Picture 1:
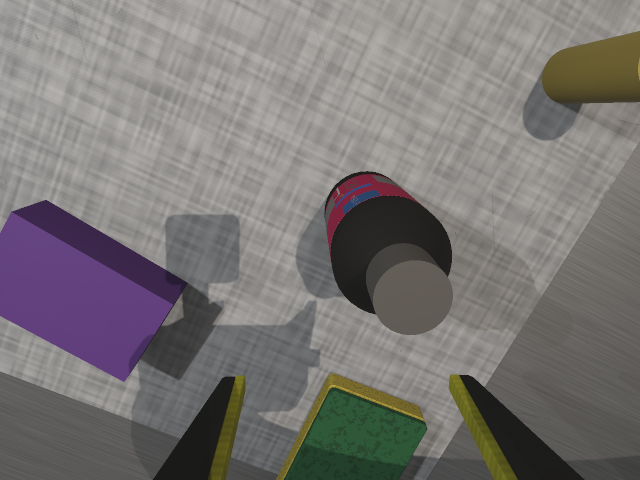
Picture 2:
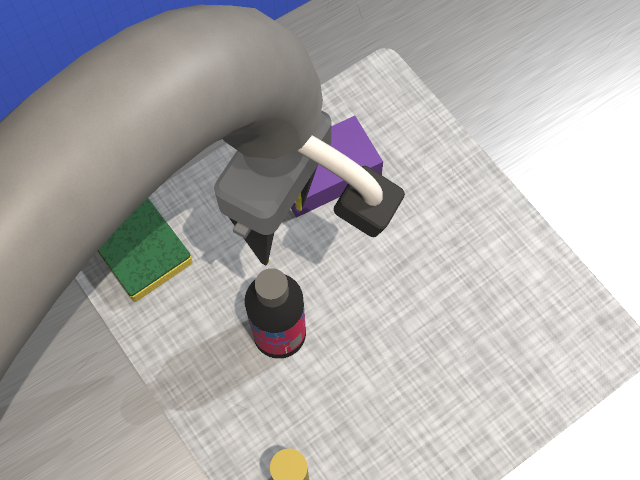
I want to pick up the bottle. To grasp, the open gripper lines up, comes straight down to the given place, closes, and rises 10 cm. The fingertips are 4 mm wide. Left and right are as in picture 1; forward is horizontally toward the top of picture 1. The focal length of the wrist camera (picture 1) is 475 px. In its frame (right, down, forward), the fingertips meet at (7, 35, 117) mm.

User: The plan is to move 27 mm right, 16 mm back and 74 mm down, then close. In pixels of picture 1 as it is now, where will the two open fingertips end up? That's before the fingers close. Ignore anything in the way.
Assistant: (336, 314) and (459, 314)

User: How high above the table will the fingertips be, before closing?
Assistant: 119 mm

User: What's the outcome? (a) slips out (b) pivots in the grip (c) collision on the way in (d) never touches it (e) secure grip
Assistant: a

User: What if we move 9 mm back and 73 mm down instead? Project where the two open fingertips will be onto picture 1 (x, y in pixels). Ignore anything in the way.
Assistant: (269, 300) and (395, 300)

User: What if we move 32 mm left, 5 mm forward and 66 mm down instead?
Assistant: (181, 273) and (315, 273)
